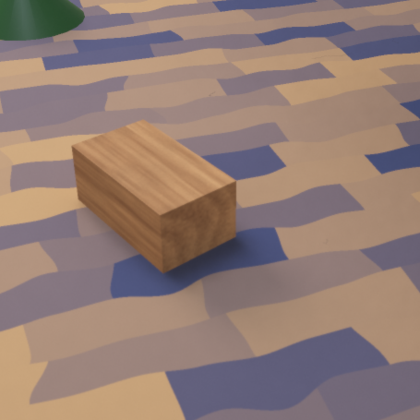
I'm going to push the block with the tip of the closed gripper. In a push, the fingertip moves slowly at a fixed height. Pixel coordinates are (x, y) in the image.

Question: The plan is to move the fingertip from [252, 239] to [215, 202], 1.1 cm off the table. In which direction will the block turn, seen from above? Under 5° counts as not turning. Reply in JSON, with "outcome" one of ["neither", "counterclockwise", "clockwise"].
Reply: {"outcome": "counterclockwise"}
